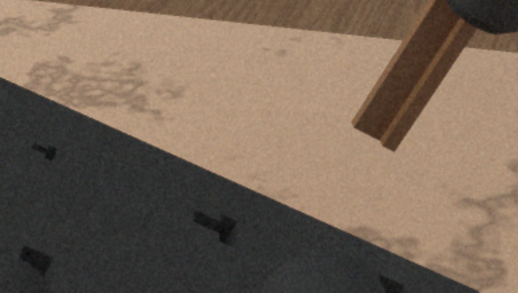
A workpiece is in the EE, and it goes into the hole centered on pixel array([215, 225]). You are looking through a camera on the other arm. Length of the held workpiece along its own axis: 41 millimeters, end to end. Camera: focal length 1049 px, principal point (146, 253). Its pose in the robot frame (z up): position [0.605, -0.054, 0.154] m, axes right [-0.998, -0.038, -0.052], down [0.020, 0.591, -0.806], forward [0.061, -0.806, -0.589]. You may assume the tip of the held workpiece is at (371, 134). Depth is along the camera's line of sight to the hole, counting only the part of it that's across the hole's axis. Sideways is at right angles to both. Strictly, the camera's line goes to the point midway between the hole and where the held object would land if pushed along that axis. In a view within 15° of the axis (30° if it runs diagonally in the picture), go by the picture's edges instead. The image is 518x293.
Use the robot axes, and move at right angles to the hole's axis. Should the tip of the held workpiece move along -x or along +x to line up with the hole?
+x
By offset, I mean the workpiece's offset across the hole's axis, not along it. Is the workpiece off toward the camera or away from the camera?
away from the camera
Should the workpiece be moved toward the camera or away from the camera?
toward the camera
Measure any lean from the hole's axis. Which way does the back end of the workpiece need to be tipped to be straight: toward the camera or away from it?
The back end needs to be tipped toward the camera.
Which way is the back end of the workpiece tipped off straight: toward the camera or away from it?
The back end is tipped away from the camera.
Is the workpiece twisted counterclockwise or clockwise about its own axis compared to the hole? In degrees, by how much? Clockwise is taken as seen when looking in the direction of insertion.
0.0°
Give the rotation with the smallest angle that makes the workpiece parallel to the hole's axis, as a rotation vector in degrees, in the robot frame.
[-8, 2, -4]
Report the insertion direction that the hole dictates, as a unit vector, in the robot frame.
[0.47, -0.02, -0.88]
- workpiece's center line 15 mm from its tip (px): (418, 61)
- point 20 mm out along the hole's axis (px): (268, 142)
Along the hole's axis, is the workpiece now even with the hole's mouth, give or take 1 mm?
no
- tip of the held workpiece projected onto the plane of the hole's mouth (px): (294, 243)
